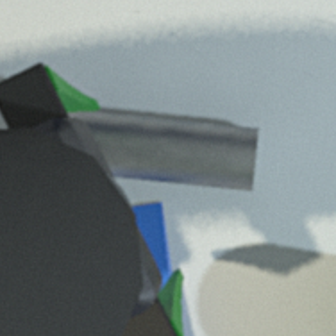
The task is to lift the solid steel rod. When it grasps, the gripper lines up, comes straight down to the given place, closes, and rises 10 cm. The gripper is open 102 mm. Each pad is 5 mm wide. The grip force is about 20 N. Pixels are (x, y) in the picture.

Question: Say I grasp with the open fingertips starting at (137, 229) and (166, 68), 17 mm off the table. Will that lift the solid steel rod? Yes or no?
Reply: Yes
